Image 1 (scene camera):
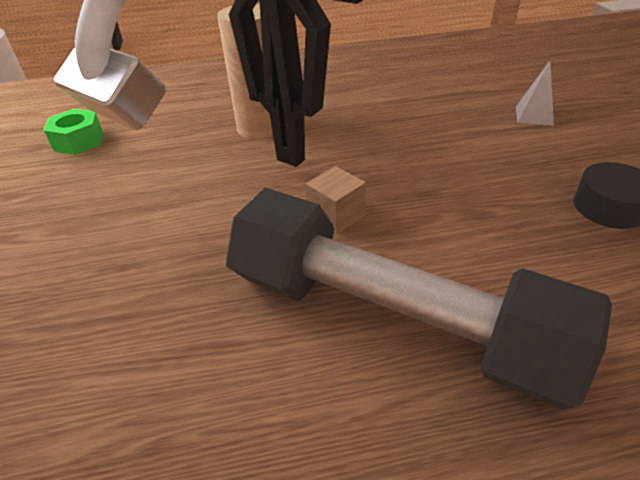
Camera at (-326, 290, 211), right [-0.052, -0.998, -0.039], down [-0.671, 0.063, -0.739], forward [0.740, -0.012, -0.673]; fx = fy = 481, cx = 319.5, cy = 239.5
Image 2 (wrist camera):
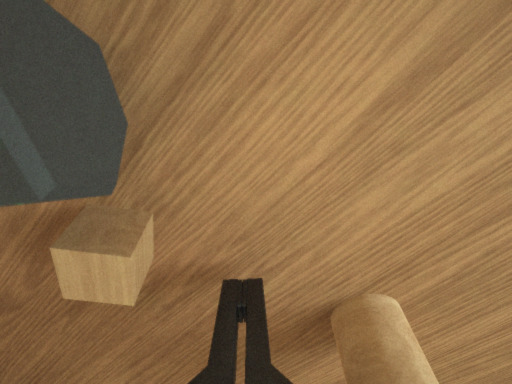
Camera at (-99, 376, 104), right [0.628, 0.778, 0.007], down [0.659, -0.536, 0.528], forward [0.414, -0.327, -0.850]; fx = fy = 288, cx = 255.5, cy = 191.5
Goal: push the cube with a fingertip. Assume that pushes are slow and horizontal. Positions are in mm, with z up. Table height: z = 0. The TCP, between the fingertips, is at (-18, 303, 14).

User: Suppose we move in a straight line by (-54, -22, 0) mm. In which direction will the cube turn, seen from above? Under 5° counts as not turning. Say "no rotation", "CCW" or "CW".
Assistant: CCW

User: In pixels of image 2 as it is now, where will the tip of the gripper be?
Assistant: (117, 241)

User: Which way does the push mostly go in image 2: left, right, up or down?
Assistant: left

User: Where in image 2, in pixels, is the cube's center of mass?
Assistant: (110, 253)

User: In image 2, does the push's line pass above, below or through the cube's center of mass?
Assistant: Above it

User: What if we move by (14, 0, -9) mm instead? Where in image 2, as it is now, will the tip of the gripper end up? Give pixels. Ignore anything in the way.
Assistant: (261, 287)

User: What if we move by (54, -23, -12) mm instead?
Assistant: (273, 334)

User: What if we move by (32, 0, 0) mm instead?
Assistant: (284, 320)

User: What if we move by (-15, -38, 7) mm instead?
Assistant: (159, 317)
